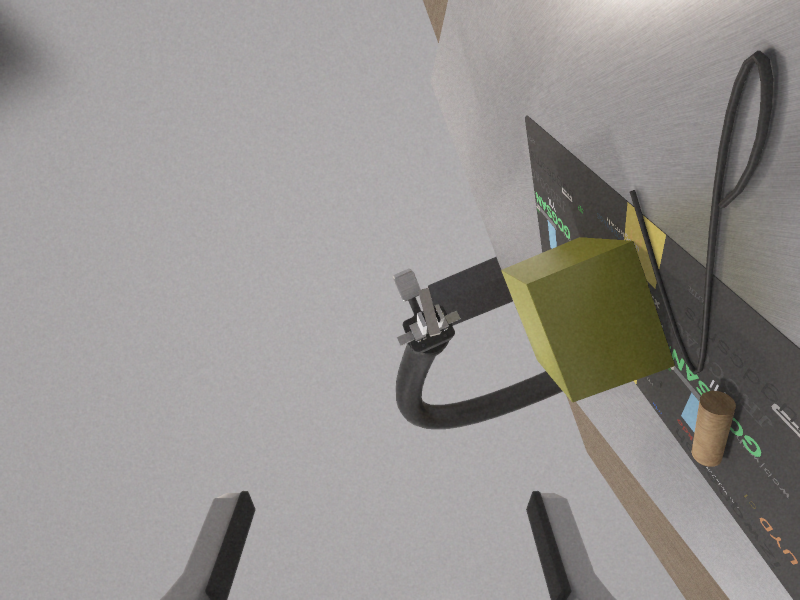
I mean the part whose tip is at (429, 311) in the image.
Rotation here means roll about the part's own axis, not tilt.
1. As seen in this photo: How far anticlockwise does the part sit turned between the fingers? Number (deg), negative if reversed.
-9.9
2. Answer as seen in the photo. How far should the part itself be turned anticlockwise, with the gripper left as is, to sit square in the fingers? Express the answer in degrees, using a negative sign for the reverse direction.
9.9
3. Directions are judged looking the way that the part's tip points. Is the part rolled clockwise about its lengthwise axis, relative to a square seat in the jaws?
No
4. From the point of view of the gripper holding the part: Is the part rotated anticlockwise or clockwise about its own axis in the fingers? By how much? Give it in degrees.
9.9° anticlockwise
